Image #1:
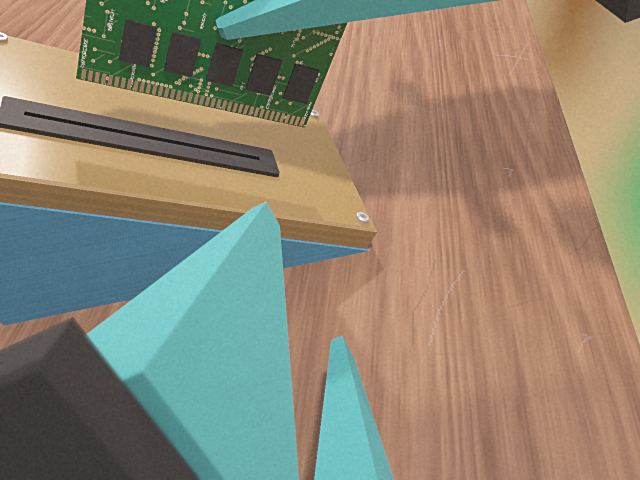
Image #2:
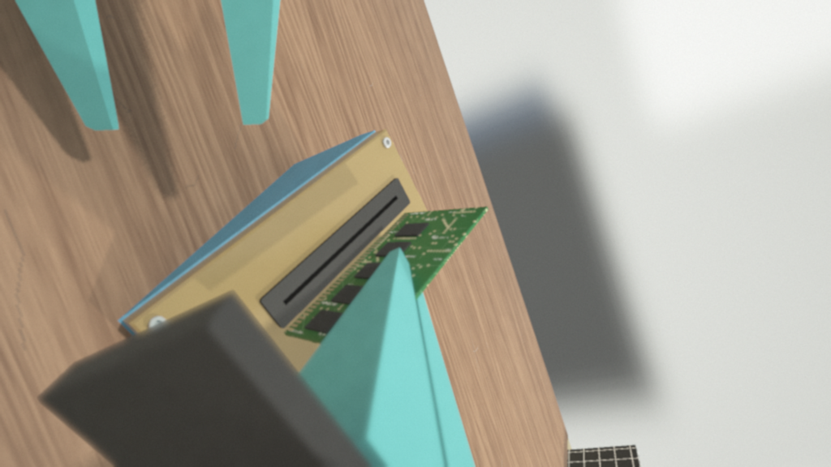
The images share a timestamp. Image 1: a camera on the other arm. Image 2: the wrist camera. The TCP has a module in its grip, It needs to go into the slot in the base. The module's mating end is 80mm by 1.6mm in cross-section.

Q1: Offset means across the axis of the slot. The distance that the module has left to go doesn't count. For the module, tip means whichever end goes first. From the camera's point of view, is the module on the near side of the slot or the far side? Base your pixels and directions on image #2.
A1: The near side.
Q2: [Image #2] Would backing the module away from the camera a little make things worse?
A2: No
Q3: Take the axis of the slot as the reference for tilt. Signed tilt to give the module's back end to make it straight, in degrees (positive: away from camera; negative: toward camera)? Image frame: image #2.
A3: -2°
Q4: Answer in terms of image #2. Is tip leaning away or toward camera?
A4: toward
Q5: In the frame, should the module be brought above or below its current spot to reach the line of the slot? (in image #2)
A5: Above
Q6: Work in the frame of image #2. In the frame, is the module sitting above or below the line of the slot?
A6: Below
